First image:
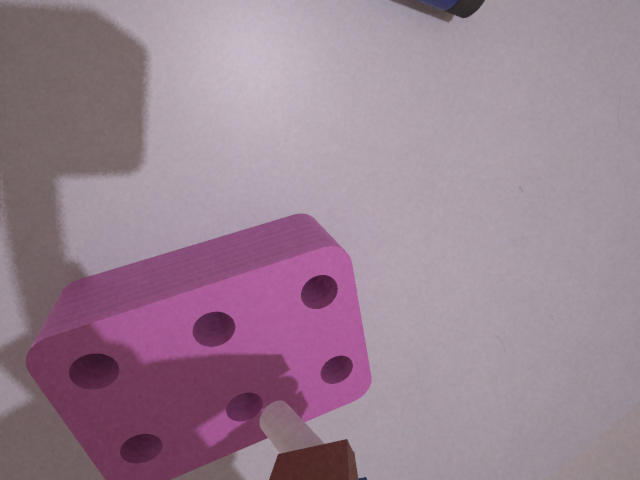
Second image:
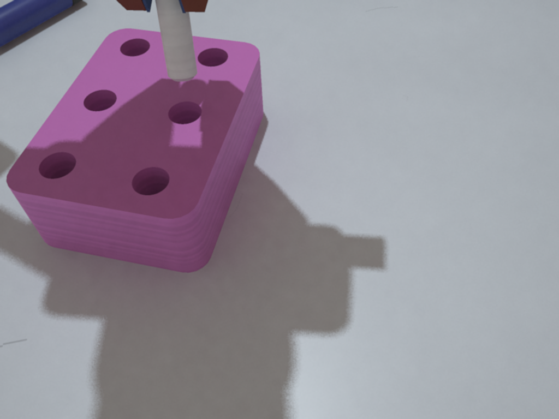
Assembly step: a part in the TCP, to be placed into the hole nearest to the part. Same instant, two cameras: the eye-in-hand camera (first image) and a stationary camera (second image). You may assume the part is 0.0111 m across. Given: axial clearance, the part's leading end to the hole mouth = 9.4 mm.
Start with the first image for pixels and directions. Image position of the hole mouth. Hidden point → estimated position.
(244, 407)

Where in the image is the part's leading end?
(272, 413)

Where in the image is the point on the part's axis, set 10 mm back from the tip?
(287, 431)

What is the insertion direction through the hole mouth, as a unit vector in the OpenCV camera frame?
[-0.32, -0.37, 0.87]

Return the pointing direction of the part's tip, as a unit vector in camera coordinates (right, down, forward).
[-0.56, -0.18, 0.81]

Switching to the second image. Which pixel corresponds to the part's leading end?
(183, 77)

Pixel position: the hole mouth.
(184, 112)

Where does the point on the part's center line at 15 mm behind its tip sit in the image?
(177, 37)

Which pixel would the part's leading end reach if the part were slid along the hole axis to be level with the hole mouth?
(187, 97)

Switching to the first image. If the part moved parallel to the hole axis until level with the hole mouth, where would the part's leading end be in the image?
(266, 393)

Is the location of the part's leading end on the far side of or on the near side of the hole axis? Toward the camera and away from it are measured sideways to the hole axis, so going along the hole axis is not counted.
near side

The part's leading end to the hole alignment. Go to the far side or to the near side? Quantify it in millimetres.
far side, 3 mm

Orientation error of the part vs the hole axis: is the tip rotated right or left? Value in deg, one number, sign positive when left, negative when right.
16.9

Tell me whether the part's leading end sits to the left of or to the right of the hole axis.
right

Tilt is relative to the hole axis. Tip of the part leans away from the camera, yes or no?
Yes

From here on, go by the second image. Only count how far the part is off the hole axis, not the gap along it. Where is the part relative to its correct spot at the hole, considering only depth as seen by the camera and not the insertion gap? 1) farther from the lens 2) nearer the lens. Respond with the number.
1

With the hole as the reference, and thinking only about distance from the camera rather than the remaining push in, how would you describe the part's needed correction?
Closer to the camera
